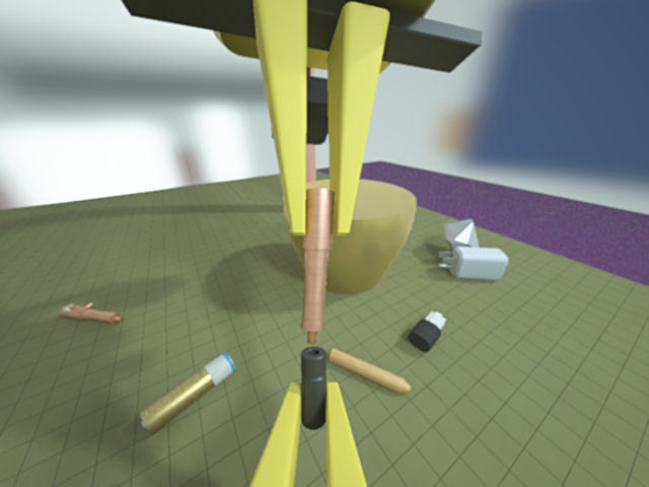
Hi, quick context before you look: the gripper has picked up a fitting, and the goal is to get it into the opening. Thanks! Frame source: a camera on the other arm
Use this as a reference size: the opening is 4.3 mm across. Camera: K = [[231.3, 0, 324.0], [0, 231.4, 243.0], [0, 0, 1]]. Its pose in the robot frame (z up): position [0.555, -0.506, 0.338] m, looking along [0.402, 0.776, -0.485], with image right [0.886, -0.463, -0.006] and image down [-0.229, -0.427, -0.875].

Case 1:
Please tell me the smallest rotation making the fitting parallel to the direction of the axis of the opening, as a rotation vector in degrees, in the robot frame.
[0, -3, 1]
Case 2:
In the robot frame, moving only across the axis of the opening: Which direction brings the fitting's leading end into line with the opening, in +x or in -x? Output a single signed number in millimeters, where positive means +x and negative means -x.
0.0
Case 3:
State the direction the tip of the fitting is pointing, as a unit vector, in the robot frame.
[-0.27, -0.38, -0.89]
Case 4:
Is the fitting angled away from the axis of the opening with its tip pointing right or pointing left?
Left
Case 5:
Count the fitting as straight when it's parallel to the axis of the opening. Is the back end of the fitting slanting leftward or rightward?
It slants rightward.
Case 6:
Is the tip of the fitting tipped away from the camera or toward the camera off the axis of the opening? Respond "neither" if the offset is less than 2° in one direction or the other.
neither
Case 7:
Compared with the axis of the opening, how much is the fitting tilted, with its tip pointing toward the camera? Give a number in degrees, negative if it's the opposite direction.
1
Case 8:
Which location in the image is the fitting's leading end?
(312, 342)
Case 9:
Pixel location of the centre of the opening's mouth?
(313, 351)
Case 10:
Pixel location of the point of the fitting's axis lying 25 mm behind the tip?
(315, 276)
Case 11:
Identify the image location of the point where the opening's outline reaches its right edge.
(319, 351)
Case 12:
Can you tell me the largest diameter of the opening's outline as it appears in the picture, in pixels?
12 px
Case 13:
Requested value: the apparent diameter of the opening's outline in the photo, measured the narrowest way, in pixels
6 px
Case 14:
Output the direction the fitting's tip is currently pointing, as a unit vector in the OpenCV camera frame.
[-0.05, 1.00, 0.03]
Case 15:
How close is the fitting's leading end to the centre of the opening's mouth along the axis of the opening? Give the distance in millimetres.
3.0 mm
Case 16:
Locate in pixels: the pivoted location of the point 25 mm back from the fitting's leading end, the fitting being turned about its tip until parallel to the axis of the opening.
(311, 276)
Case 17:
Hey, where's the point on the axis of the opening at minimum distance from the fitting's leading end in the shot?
(313, 343)
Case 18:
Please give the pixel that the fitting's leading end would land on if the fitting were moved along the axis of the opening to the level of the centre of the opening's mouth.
(312, 349)
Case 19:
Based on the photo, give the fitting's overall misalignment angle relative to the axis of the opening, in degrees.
3°
